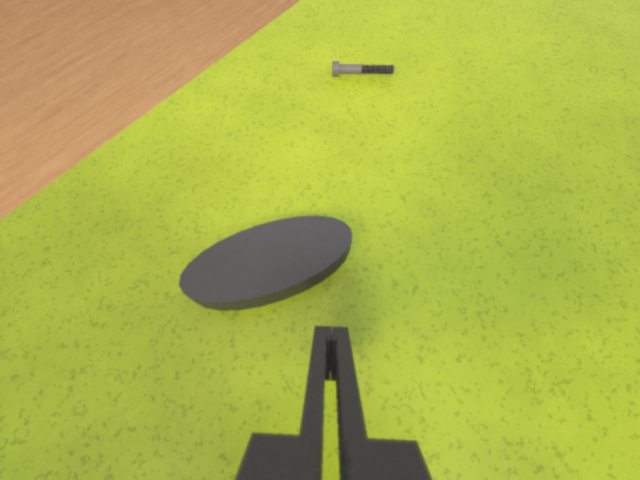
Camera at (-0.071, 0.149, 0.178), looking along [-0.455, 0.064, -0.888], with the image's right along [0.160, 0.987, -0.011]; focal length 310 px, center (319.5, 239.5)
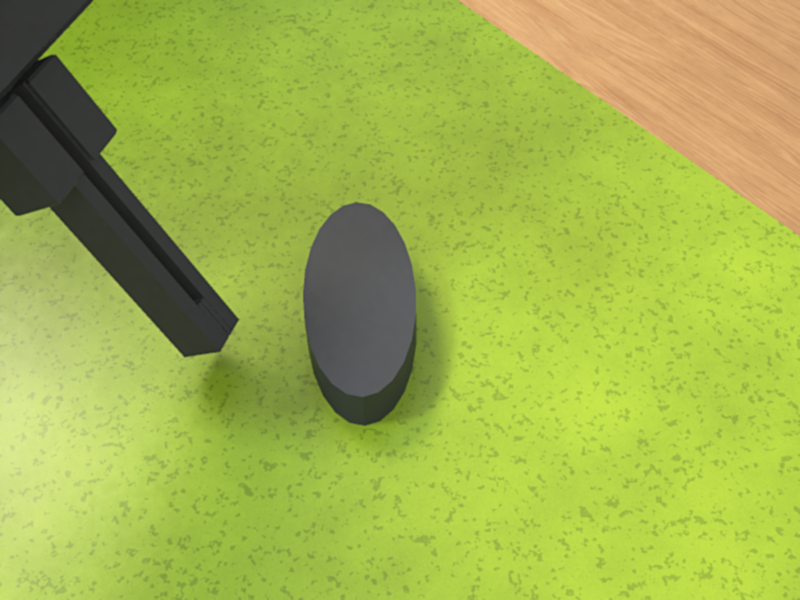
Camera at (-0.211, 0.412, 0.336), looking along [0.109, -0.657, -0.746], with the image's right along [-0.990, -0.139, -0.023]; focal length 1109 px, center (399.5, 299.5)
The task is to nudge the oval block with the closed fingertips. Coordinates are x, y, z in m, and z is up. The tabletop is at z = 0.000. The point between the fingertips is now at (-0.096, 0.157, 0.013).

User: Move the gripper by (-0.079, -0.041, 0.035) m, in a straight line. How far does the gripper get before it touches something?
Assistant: All the way

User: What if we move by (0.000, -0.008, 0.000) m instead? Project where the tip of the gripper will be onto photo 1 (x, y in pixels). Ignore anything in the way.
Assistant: (315, 347)

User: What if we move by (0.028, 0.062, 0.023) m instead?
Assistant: (491, 380)

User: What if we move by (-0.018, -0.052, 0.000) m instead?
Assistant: (226, 325)

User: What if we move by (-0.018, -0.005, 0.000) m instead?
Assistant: (315, 311)
